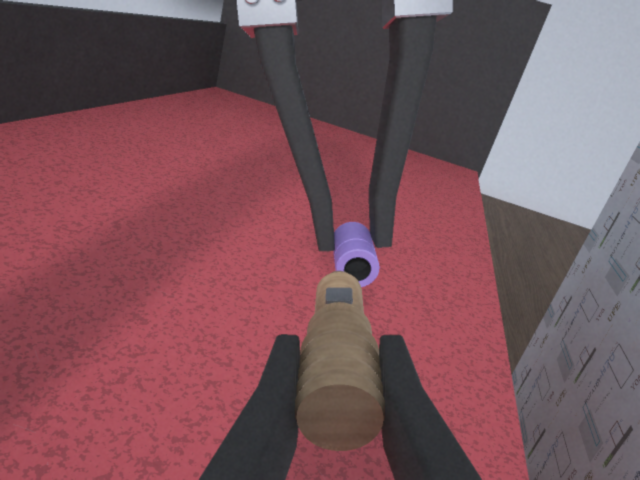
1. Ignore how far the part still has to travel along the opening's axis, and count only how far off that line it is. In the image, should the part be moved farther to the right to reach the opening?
Yes

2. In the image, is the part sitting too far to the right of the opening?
No

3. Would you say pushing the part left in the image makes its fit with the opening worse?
Yes

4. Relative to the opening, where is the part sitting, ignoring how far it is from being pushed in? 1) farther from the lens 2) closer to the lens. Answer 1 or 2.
2

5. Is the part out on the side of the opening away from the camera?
No

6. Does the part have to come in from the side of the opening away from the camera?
No

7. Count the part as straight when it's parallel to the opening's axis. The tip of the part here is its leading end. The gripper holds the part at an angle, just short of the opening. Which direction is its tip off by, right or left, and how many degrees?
Right, 3.2 degrees

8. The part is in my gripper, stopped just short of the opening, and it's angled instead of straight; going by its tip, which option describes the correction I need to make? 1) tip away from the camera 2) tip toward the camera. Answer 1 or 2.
2

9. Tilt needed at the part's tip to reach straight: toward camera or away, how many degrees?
Toward, 2.1°
